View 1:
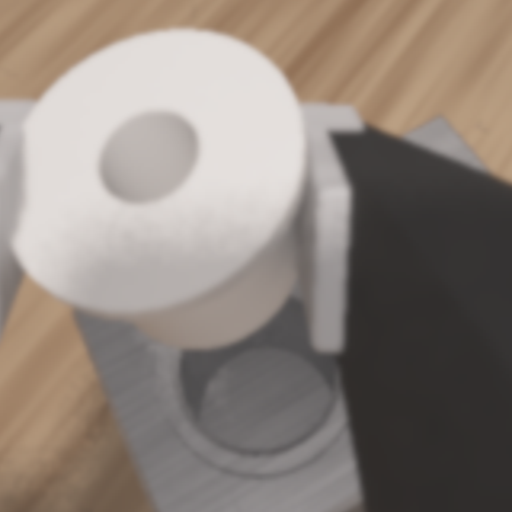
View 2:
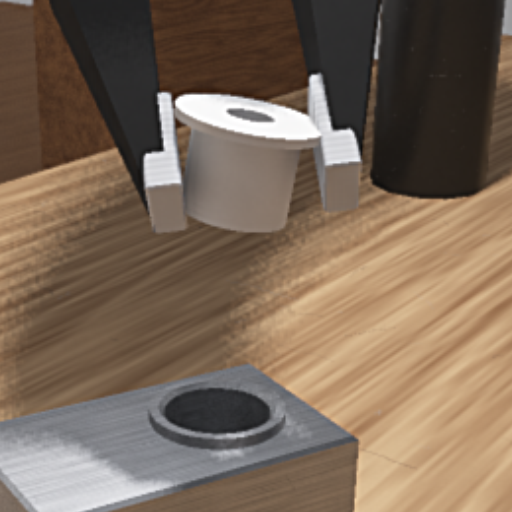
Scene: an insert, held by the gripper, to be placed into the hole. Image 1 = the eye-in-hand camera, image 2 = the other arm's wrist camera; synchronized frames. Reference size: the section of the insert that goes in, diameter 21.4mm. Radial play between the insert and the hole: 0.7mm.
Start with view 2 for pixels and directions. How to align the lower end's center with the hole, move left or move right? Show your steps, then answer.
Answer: Lower end at [232, 213], hole at [217, 406]
Gap along the axis ≈ 41.7 mm
Pushed straight in, it lands at [229, 401]
Its miss has a component of 11.8 px right
Scale that way ≈ 4.68 px/mm
Offset = 11.8 / 4.68 = 2.5 mm
=> left
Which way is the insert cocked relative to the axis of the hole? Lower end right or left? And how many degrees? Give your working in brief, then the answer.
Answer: Lower end at [232, 213]
10 mm back along its center line: [241, 164]
If it were straight, that would be at [233, 163]
The difference has a component of 8.1 px right
At about 5.14 px/mm, that's 8.1 / 5.14 = 1.6 mm
Its rear end leans asin(1.6 / 10) = 9° that way, so its lower end points left
=> left, 9°
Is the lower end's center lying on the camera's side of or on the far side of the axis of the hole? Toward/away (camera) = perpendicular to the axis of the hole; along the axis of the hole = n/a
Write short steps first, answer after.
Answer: View 2: lower end at [232, 213], hole at [217, 406]
View 1: lower end at [205, 247], hole at [256, 361]
Let g be the gap along the axis, d the offset away from view 2's camera, and s the offset to the right in view 2
s ≈ 2.5 mm
In view 2 it looks 38.4 mm out along the axis: 0.89 g + 0.45 d = 38.4
In view 1 it looks 12.0 mm out along the axis: 0.33 g - 0.92 d + 0.22 s = 12.0
Solving: g = 41.8 mm, d = 2.6 mm
=> far side
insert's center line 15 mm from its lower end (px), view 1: [163, 179]
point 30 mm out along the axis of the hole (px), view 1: [238, 272]
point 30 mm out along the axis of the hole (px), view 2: [219, 273]
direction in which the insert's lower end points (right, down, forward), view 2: [-0.19, 0.87, 0.46]
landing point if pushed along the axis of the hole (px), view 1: [238, 377]
